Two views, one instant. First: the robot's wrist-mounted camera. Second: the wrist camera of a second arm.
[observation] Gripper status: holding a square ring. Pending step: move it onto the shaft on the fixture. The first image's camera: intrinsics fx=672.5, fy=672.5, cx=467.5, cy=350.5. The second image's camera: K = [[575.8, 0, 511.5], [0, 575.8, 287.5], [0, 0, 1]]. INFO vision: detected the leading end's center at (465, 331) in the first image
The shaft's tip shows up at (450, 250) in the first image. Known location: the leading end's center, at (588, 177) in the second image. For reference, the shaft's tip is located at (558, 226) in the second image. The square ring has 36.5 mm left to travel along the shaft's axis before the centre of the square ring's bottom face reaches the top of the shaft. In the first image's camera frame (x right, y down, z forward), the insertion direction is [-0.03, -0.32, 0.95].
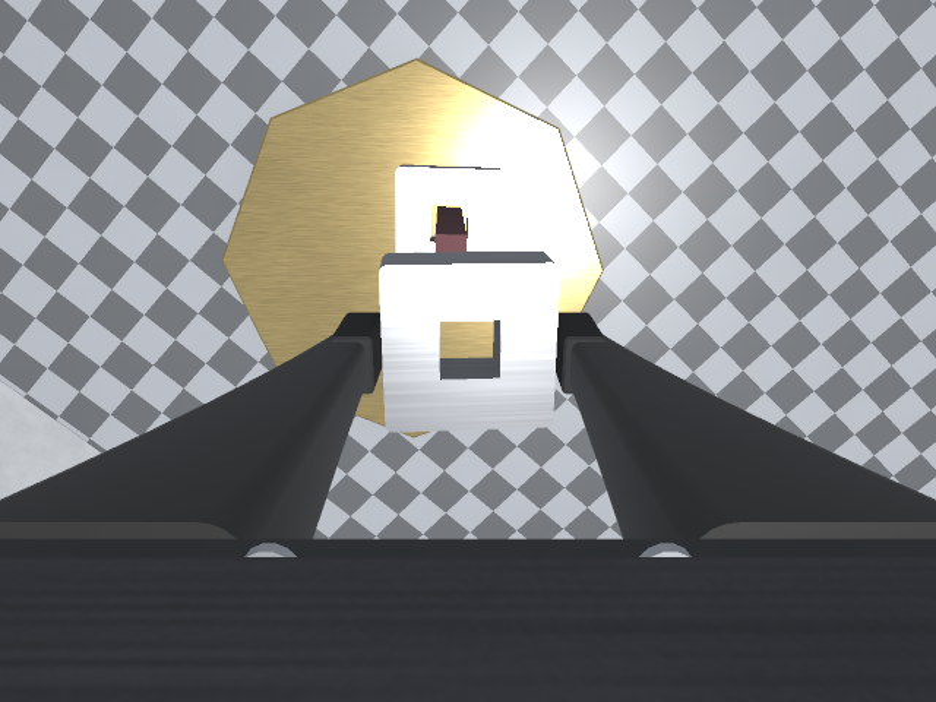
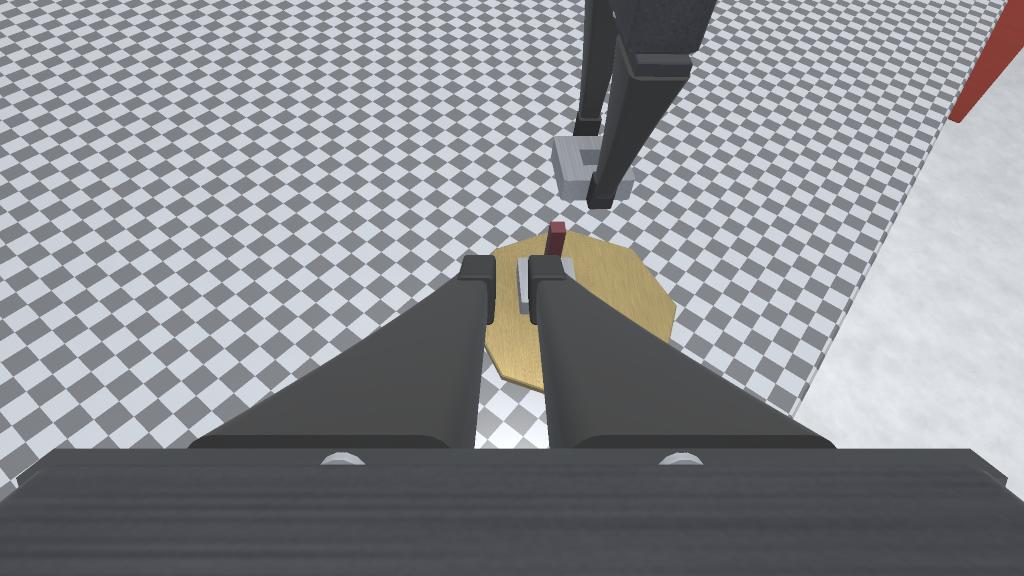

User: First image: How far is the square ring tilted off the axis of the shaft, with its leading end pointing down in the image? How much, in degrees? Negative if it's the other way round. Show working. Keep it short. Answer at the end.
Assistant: Leading end at (465, 331)
10 mm back along its center line: (468, 345)
If it were straight, that would be at (466, 344)
The difference has a component of 0.2 px down in the image
At about 4.27 px/mm, that's 0.2 / 4.27 = 0.0 mm
Its rear end leans asin(0.0 / 10) = 0° that way
Final answer: 0
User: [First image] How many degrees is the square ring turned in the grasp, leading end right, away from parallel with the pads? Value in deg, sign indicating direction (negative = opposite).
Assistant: -4
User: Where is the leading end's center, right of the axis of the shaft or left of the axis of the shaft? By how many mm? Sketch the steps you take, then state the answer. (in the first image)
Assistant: Leading end at (465, 331), shaft at (450, 250)
Gap along the axis ≈ 36.5 mm
Pushed straight on, it lands at (461, 294)
Its miss has a component of 10.3 px right
Scale that way ≈ 3.51 px/mm
Offset = 10.3 / 3.51 = 2.9 mm
Final answer: 2.9 mm right
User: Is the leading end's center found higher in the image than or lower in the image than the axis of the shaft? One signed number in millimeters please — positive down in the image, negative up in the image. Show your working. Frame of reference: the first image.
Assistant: Leading end at (465, 331), shaft at (450, 250)
Gap along the axis ≈ 36.5 mm
Pushed straight on, it lands at (461, 294)
Its miss has a component of 43.9 px down in the image
Scale that way ≈ 3.46 px/mm
Offset = 43.9 / 3.46 = 12.7 mm
Final answer: 12.7
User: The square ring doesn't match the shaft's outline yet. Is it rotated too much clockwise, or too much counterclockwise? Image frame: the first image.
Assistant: It's rotated too much counterclockwise.
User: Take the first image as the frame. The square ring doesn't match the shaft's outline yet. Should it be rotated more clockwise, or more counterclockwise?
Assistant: It should be rotated more clockwise.
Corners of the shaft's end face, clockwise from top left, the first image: (435, 234), (467, 234), (466, 266), (434, 265)
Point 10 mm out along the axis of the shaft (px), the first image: (451, 257)
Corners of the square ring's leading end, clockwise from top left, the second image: (550, 155), (614, 155), (629, 200), (560, 201)
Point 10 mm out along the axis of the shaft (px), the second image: (560, 215)
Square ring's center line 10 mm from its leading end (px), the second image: (592, 162)
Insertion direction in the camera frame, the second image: [-0.07, 0.60, 0.80]
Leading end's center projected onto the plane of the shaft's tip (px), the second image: (578, 222)
